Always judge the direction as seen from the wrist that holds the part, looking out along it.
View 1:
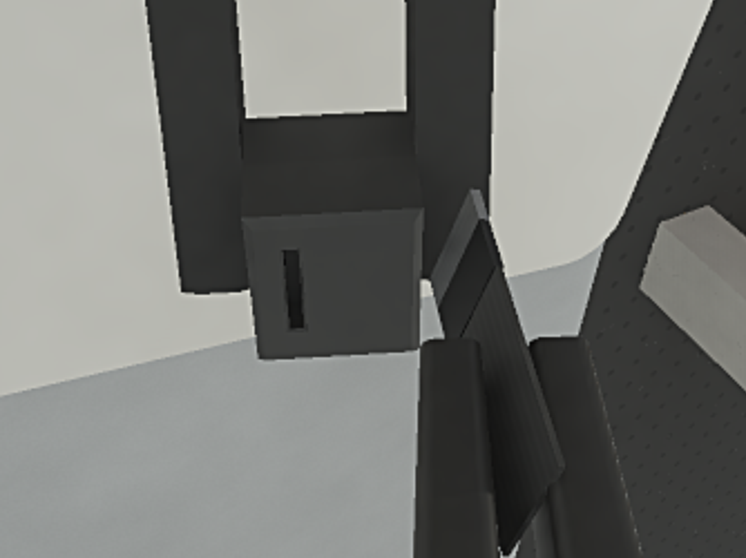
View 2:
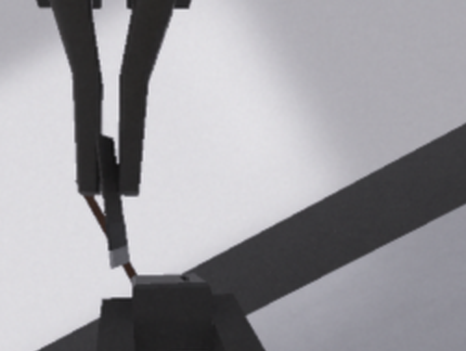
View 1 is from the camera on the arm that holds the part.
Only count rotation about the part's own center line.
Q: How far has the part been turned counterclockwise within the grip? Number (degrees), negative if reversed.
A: -17
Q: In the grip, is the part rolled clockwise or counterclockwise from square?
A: clockwise
